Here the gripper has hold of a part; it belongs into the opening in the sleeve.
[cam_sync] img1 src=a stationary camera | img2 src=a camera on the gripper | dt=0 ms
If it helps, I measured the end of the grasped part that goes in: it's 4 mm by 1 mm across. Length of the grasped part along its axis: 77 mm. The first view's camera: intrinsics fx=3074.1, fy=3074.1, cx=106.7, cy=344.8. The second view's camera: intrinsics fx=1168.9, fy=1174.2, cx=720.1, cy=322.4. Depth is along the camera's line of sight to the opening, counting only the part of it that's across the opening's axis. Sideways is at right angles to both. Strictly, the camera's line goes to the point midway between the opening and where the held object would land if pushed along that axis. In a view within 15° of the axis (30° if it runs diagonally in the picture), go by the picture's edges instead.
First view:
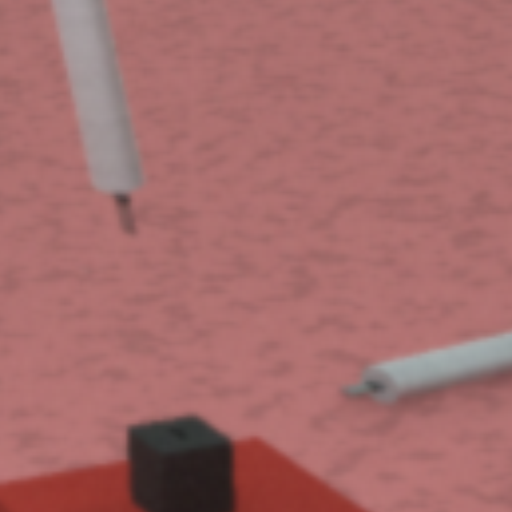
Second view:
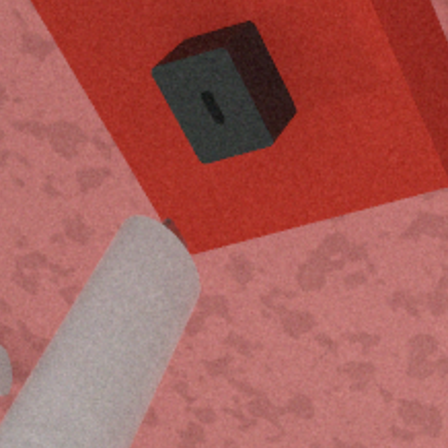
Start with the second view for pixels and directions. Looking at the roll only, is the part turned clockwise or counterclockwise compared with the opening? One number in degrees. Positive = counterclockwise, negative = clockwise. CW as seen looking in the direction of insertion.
1
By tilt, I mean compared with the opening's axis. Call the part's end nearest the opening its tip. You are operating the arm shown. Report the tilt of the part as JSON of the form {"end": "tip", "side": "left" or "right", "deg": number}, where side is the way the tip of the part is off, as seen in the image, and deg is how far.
{"end": "tip", "side": "left", "deg": 4}
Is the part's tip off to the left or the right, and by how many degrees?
The left, 4°
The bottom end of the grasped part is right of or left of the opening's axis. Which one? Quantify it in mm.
Right, 6 mm
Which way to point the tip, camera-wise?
Toward the camera.
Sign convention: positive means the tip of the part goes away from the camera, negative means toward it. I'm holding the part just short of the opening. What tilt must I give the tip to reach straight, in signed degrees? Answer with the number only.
-8
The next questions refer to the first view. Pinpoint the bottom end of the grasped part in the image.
(129, 232)
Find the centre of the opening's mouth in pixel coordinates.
(179, 433)
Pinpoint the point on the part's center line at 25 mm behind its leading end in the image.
(89, 50)
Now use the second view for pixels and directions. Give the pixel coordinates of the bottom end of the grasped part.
(176, 233)
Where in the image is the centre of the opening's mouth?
(213, 107)
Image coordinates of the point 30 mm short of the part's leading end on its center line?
(96, 383)
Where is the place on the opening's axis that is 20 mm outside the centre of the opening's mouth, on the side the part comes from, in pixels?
(149, 177)
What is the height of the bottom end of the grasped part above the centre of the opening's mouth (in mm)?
27 mm
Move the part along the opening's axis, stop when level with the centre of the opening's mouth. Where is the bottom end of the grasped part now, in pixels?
(257, 132)
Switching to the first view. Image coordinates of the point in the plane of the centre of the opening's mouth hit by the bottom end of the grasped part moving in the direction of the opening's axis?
(140, 429)
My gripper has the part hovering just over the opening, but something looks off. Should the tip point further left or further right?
Further left.
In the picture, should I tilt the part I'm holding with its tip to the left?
Yes
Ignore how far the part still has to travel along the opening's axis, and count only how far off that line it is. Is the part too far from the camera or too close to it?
Too far from the camera, by 3 mm.
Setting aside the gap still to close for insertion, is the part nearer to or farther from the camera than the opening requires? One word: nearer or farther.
farther
